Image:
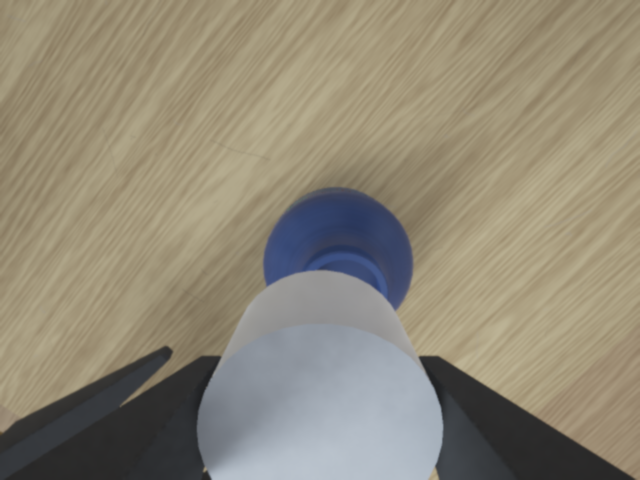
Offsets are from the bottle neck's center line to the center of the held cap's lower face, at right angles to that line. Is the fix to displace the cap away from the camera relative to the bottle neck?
Yes
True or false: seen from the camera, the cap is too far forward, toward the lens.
True
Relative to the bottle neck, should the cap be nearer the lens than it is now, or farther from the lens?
Farther
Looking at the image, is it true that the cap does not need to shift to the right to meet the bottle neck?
No
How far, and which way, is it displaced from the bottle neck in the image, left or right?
8.9 mm left
